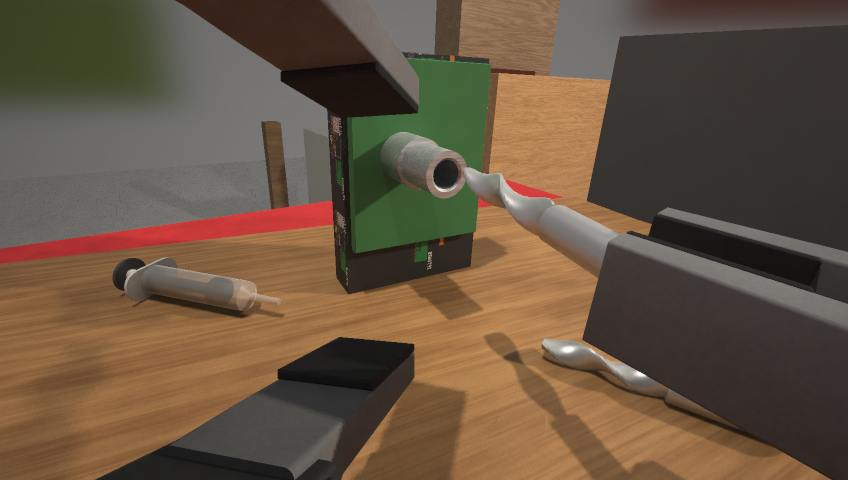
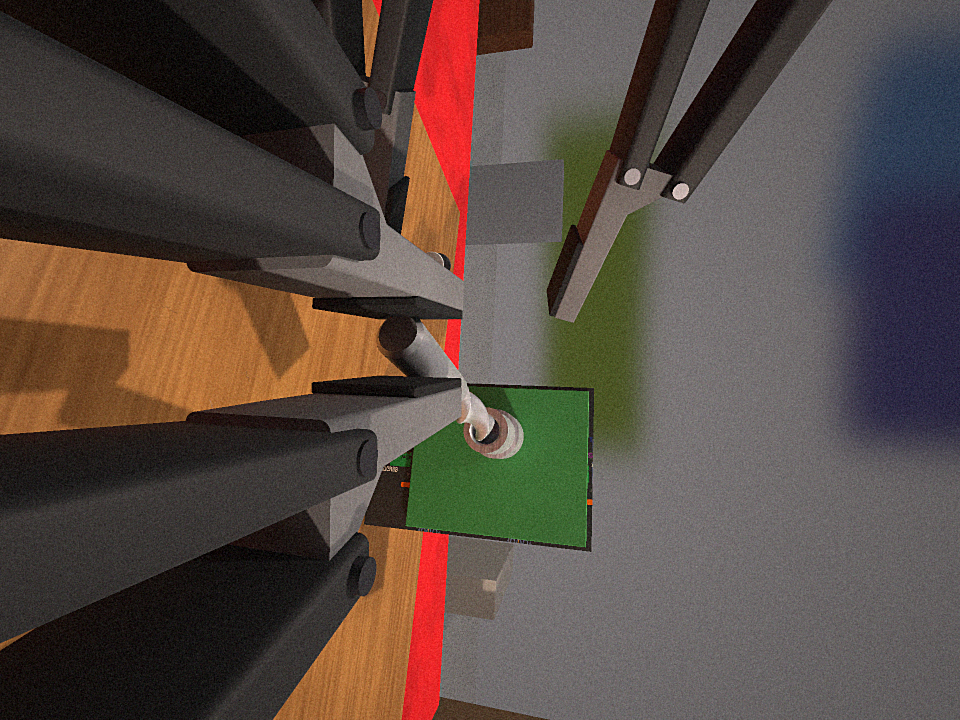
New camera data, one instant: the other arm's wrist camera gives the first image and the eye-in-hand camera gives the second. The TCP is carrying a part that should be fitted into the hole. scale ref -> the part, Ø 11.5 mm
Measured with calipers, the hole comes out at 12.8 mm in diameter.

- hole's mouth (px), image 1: (447,175)
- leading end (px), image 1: (473,176)
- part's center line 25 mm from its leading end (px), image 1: (506,195)
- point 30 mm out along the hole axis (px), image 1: (490,193)
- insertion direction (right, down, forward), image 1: [-0.50, -0.35, 0.79]
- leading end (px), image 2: (484,429)
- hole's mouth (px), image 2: (485,430)
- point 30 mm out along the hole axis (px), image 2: (470,424)
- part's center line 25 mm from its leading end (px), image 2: (470,412)
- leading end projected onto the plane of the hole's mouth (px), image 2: (492,432)
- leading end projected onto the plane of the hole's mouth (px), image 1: (449,167)
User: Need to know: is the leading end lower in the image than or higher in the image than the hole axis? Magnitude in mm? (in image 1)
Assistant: 3 mm higher
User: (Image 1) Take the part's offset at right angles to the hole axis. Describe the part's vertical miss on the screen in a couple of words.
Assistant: Too far up
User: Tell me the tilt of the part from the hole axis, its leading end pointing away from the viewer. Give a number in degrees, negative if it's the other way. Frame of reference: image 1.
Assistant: 8
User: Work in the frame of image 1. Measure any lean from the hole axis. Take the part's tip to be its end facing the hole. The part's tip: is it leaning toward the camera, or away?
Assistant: away
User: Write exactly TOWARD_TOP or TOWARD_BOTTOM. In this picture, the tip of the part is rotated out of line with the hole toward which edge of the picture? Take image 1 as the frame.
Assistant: TOWARD_TOP
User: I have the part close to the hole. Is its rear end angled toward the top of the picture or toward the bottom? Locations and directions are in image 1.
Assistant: Bottom
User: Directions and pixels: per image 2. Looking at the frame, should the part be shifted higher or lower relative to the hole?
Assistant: Higher
